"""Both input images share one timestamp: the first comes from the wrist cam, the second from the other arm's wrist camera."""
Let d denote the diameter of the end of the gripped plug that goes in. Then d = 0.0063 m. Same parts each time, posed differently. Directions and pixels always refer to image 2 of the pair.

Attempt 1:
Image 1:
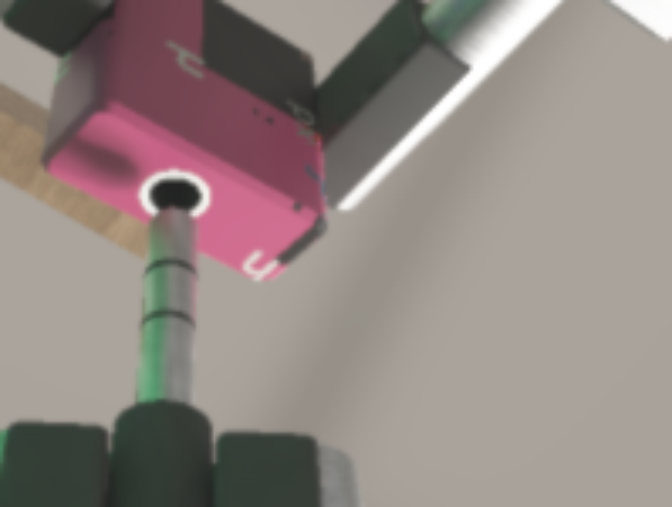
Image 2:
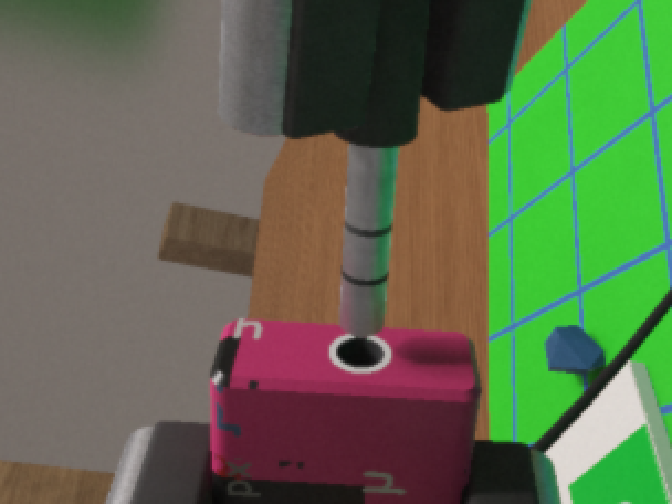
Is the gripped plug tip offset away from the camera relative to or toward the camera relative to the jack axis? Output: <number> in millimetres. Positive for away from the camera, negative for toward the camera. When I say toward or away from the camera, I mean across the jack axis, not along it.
0

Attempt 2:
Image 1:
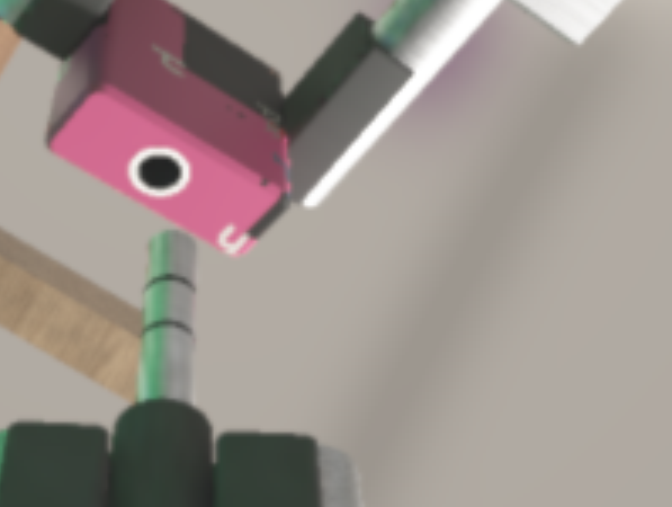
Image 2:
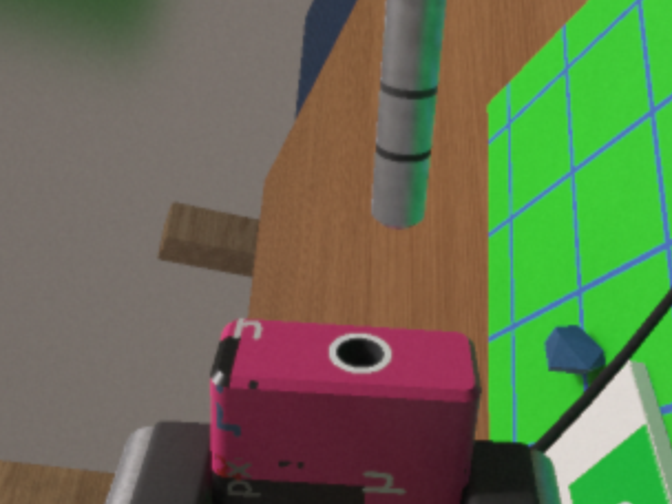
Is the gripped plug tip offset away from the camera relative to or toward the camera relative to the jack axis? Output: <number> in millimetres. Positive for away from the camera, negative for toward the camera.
-9
